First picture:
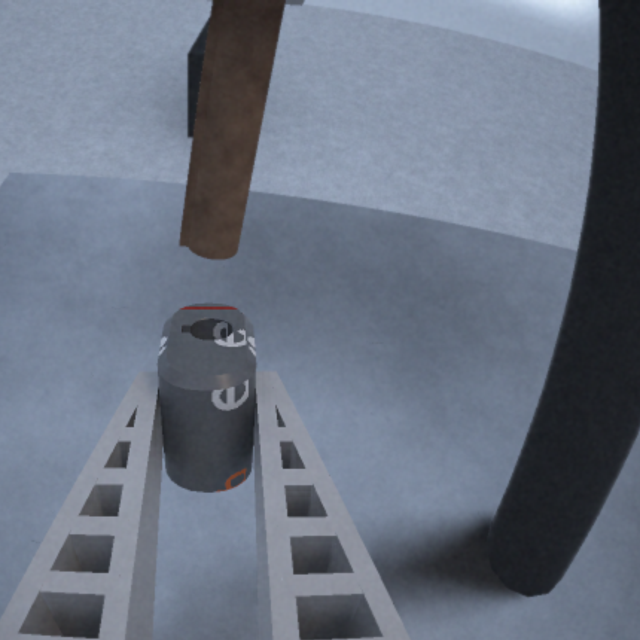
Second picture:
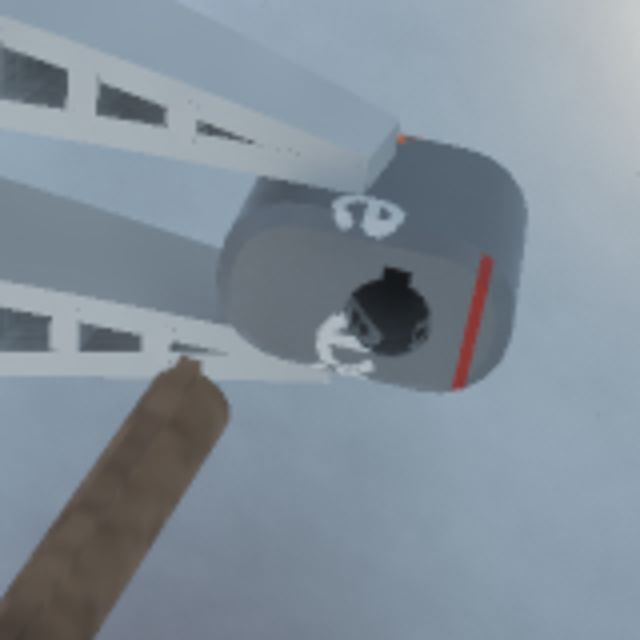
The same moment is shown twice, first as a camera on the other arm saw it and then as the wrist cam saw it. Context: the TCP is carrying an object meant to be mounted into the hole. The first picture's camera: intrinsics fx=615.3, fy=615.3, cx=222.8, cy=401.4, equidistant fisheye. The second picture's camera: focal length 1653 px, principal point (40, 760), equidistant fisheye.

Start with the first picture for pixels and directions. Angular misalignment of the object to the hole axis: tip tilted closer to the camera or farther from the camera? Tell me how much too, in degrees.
farther, 8 deg

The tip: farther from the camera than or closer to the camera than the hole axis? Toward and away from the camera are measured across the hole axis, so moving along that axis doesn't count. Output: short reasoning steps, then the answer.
The first picture: tip at (212, 246), hole at (211, 328)
The second picture: tip at (189, 403), hole at (388, 318)
Let g be the gap along the axis, d the offset away from the first picture's camera, and s the offset to the right in the first picture
s ≈ 0.5 mm
In the first picture it looks 13.2 mm out along the axis: 0.87 g + 0.5 d = 13.2
In the second picture it looks -15.4 mm across the axis (right is positive): 1.0 d + 0.1 s = -15.4
Solving: g = 24.1 mm, d = -15.4 mm
So: closer

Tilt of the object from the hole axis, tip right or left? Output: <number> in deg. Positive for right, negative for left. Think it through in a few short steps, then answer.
Tip at (212, 246)
30 mm back along its center line: (243, 64)
If it were straight, that would be at (211, 57)
The difference has a component of 30.7 px right
At about 7.2 px/mm, that's 30.7 / 7.2 = 4.3 mm
Its back end leans asin(4.3 / 30) = 8° that way, so its tip points left
So: -8
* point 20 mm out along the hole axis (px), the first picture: (210, 235)
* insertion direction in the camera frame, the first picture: [0.00, 0.80, 0.60]
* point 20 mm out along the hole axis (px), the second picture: (360, 412)
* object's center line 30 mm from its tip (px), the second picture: (49, 615)
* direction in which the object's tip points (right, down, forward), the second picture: [0.43, -0.71, 0.56]
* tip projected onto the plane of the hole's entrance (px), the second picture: (241, 292)
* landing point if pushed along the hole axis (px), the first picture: (213, 371)
